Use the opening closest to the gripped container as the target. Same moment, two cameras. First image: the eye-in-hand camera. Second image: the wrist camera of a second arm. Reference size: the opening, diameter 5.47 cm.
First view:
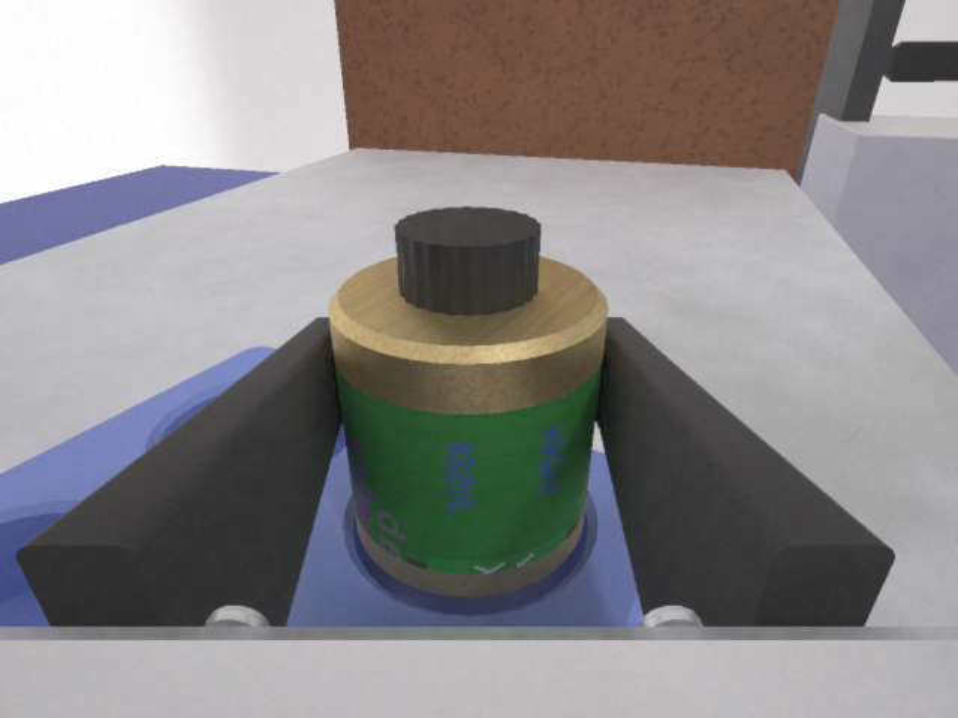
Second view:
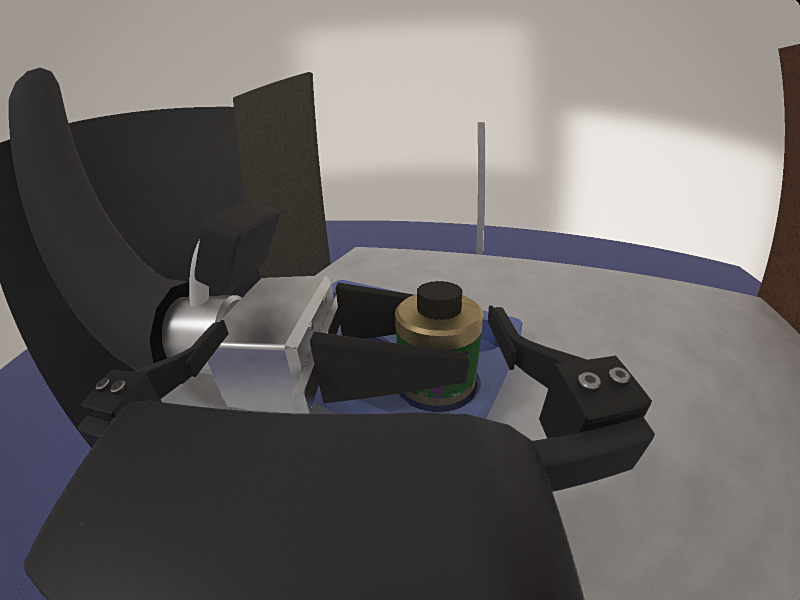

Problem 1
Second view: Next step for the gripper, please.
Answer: It's lined up and straight, so slide it straight in.
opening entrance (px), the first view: (470,508)
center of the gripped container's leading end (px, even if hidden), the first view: (470,509)
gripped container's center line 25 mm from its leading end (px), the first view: (469,421)
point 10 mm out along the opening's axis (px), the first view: (470,475)
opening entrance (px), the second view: (437,380)
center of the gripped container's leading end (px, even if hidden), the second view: (436,380)
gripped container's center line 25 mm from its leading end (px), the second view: (438,350)
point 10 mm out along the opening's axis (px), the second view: (438,369)
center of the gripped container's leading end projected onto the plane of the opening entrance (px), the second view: (436,380)
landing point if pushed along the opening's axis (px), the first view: (470,510)
